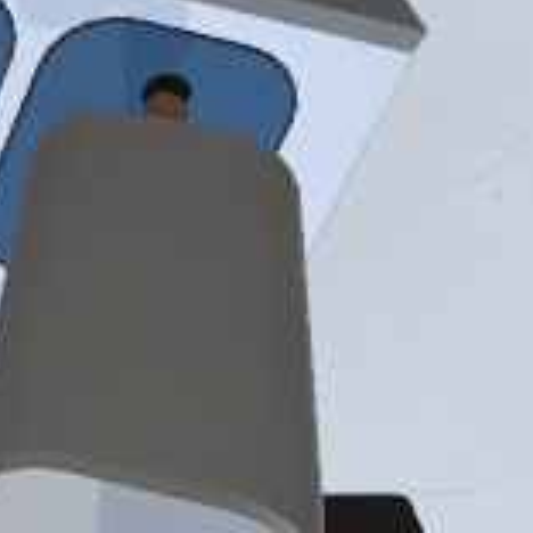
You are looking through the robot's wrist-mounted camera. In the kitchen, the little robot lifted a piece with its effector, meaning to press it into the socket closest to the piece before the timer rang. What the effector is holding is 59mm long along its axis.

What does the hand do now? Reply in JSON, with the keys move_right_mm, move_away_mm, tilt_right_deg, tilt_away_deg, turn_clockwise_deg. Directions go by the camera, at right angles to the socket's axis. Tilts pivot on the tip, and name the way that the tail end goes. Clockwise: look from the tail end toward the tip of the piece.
{"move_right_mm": -1.6, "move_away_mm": -1.1, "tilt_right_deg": 14, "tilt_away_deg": 11, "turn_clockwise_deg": 16}
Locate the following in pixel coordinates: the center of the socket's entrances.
[133, 165]
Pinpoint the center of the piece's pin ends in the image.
[158, 189]
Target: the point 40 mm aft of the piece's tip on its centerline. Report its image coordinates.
[135, 496]
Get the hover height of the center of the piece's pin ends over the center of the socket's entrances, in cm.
0.3 cm
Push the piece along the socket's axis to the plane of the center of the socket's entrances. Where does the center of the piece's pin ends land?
[151, 168]
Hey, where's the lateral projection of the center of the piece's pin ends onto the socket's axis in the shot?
[140, 185]
